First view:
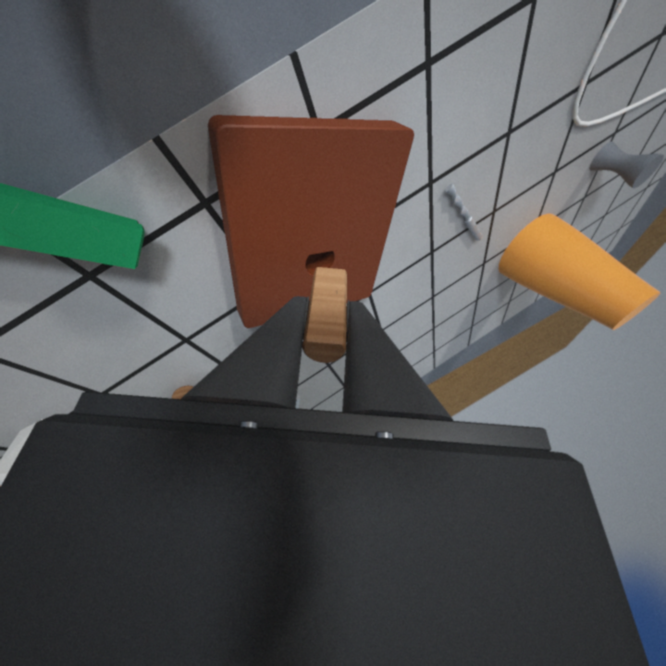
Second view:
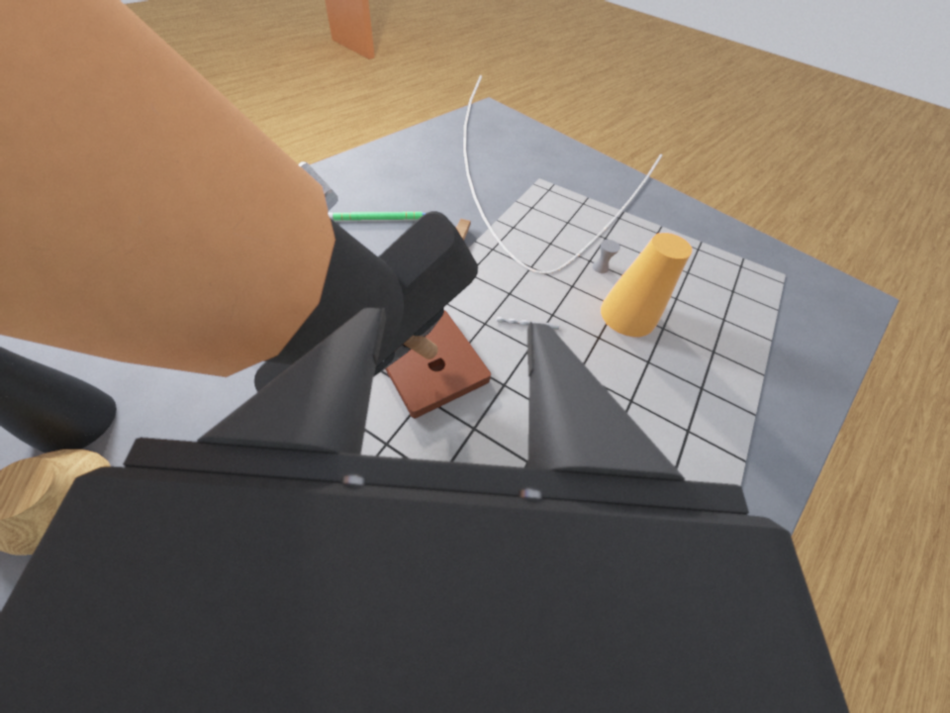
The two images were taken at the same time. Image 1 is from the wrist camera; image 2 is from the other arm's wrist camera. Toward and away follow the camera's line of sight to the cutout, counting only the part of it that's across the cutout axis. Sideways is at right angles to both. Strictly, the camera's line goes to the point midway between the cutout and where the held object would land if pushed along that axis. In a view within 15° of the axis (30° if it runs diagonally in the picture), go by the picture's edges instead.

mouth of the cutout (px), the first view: (320, 261)
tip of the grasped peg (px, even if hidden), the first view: (330, 275)
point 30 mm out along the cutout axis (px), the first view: (352, 301)
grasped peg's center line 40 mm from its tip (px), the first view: (324, 345)
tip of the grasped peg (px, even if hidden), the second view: (430, 351)
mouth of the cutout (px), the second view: (436, 364)
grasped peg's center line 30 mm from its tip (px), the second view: (411, 338)
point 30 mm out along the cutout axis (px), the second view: (436, 343)
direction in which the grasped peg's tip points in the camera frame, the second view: [0.40, 0.31, 0.86]
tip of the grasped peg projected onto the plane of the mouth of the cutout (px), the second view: (431, 362)
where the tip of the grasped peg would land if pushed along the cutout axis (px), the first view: (314, 255)
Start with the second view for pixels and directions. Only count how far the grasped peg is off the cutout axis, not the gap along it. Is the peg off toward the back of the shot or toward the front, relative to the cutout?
Toward the back
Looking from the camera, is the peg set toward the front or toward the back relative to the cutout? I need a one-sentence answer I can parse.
It is set toward the back.
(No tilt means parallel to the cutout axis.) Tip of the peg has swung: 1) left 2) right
2
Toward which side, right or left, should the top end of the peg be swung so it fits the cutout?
right
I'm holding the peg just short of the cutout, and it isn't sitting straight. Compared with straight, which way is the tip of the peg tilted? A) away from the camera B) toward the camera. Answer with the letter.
A
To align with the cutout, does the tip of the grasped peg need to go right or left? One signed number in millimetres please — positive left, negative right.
-4.9
